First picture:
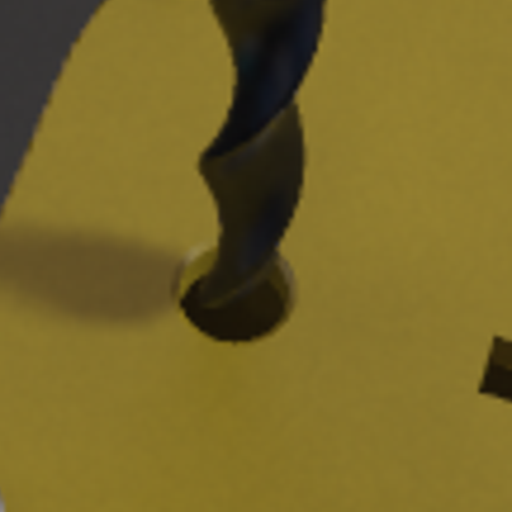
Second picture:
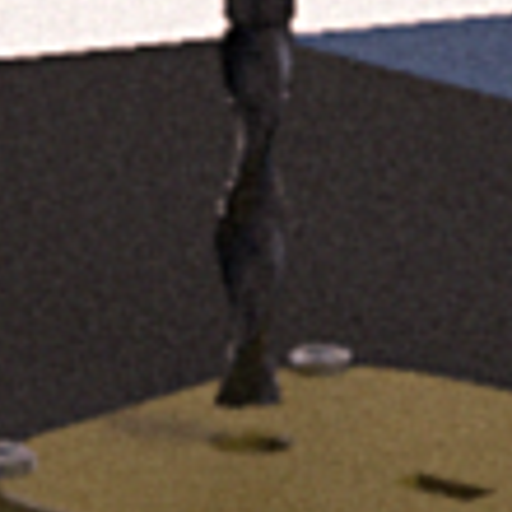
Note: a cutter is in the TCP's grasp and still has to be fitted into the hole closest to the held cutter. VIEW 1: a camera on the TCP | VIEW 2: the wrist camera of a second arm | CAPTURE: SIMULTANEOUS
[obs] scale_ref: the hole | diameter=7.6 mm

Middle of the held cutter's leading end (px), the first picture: (238, 274)
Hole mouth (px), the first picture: (234, 289)
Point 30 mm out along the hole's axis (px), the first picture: (256, 53)
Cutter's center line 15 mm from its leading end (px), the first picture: (251, 150)
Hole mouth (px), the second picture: (250, 441)
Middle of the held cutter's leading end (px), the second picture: (247, 404)
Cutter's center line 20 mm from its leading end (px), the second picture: (253, 193)
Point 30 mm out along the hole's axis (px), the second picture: (250, 128)
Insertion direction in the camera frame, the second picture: [0.03, 0.95, 0.31]
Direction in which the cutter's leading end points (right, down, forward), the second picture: [-0.01, 0.96, 0.27]
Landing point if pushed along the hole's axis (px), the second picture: (248, 444)
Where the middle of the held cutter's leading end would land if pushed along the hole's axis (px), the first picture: (236, 302)
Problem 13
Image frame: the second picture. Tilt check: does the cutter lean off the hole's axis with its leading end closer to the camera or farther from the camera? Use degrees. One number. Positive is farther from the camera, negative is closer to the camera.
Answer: -3
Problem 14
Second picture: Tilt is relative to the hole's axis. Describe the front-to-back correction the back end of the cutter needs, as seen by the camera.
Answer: Leaning toward the camera
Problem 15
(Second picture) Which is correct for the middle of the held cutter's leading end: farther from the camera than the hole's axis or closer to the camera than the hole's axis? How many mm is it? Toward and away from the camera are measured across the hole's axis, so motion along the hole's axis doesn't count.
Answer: 1.0 mm closer
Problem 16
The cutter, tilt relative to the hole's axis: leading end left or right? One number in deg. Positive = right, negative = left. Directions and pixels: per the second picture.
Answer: -2
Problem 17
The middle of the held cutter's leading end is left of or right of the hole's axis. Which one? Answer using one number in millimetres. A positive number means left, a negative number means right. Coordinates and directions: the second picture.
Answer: +0.3
